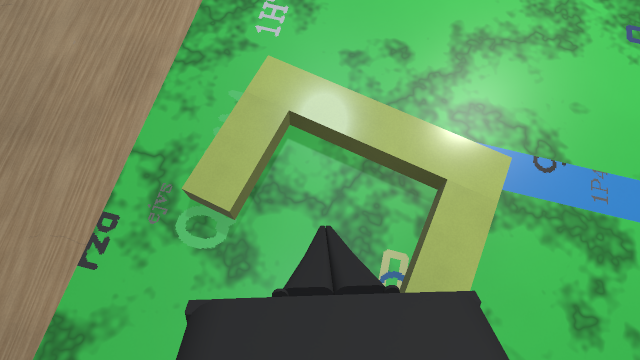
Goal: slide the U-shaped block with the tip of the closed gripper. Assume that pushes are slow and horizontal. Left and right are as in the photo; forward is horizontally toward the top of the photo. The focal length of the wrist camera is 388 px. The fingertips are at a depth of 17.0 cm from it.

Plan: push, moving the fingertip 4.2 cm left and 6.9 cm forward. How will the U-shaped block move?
It slides, and turns clockwise by about 15° (seen from above).
